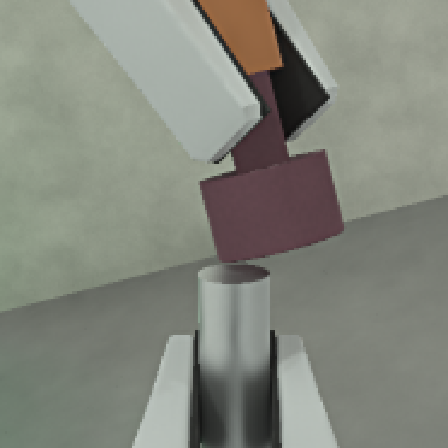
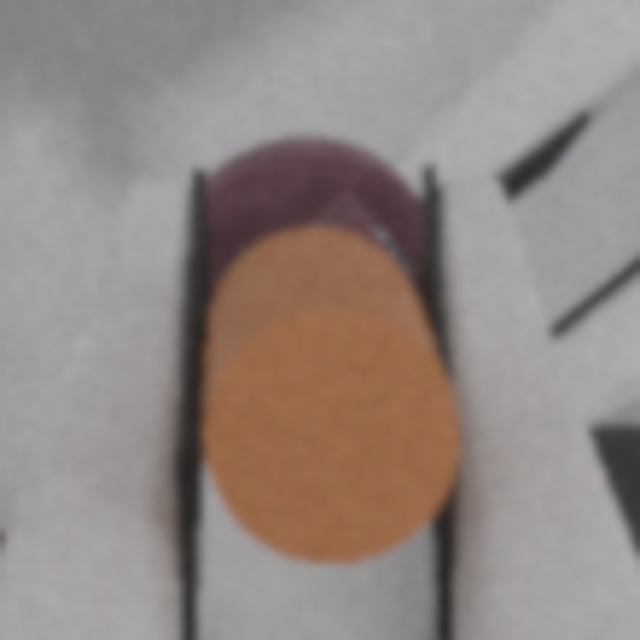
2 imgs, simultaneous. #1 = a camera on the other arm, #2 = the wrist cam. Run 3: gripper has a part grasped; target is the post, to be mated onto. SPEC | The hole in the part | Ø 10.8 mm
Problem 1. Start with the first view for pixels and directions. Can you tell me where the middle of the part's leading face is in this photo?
(282,245)
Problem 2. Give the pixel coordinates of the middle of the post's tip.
(233,273)
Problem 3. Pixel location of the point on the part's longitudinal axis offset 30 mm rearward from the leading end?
(231,46)
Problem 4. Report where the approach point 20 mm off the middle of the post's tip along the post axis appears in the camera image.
(231,136)
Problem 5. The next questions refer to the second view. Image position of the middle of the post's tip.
(426,315)
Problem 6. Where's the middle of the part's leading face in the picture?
(305,274)
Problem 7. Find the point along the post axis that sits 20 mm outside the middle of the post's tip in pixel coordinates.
(437,275)
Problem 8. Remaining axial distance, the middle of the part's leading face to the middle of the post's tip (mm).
2.7 mm
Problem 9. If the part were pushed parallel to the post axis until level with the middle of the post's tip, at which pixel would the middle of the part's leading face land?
(305,280)
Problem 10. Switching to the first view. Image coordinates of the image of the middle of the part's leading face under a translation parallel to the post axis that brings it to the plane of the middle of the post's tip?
(282,263)
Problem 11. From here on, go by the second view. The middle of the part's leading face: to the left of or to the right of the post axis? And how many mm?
Left, 8.5 mm
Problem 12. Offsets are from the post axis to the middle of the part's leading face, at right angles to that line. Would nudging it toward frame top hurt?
Yes
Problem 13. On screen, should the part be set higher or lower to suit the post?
lower
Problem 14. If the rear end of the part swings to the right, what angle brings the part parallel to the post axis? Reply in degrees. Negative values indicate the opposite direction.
-2
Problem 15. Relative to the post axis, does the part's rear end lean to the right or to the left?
Right
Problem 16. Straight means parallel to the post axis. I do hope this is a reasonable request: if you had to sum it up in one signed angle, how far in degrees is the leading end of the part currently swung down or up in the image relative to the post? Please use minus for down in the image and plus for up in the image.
+16°
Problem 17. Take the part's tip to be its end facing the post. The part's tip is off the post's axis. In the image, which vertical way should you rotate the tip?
Down
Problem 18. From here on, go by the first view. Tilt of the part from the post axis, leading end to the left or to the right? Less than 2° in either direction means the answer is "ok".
Right
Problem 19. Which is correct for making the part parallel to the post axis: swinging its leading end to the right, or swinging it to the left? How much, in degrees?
Left, 14°
